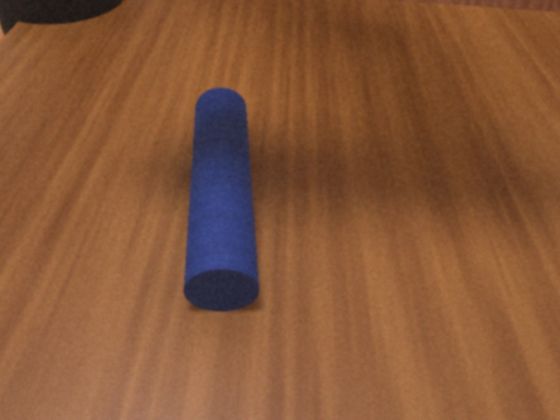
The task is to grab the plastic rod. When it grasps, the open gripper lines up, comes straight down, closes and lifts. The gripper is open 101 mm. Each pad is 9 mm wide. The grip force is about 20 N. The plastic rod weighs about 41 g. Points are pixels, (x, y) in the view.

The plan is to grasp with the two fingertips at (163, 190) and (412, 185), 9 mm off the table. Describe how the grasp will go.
It's held firmly, and lifts cleanly.
